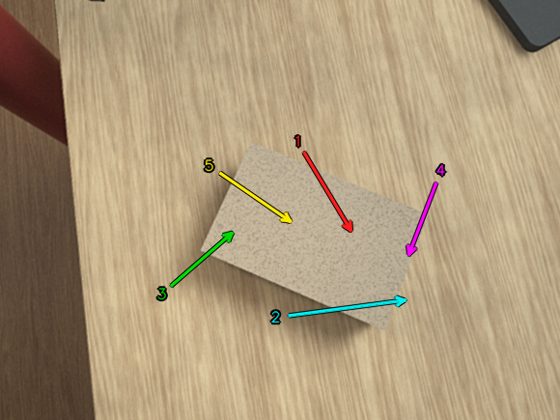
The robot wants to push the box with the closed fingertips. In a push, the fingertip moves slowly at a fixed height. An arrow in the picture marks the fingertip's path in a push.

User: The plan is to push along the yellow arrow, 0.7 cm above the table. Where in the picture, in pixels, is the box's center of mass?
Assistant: (314, 235)

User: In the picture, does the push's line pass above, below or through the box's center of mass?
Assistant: Through it

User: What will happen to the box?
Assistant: It slides along with almost no turn.
